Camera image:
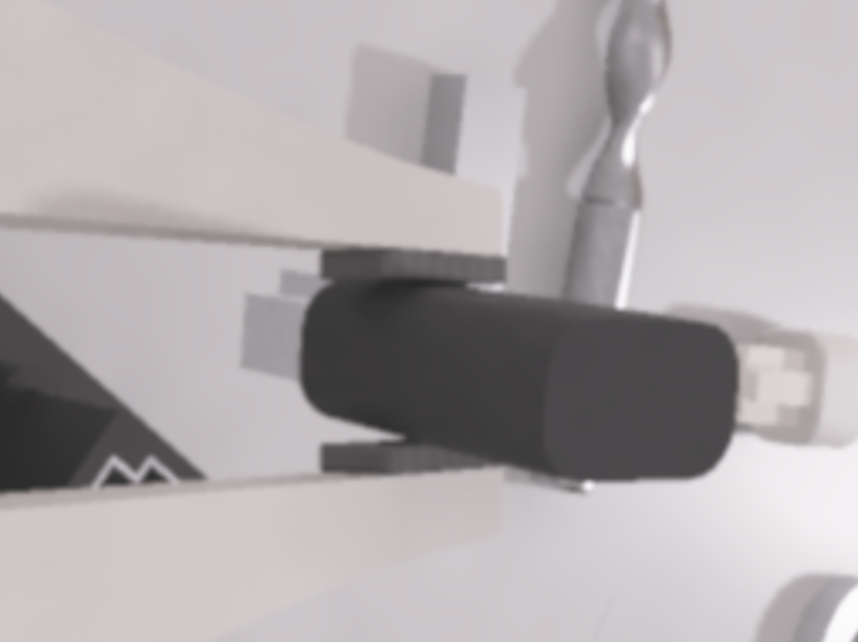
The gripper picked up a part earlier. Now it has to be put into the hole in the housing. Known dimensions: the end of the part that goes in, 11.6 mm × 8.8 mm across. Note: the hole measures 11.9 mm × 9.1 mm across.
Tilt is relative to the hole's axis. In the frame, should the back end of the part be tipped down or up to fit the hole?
up
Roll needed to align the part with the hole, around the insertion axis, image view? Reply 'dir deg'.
cw 36
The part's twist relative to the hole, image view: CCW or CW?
CCW
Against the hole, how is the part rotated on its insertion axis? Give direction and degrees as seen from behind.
Anticlockwise 36°
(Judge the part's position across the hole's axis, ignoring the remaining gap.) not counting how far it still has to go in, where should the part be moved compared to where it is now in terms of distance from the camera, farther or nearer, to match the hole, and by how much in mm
nearer, 3.8 mm
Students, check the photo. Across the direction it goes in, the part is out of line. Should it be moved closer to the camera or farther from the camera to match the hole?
Closer
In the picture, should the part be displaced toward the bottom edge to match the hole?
Yes
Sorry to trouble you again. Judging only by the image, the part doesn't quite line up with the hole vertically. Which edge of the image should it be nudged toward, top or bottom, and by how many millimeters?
Bottom, 20.6 mm
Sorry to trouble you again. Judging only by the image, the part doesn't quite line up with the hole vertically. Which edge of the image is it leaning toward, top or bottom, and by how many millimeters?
Top, 20.6 mm
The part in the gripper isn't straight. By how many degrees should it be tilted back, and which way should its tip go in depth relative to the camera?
9°, tip toward the camera
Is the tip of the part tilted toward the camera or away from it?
away
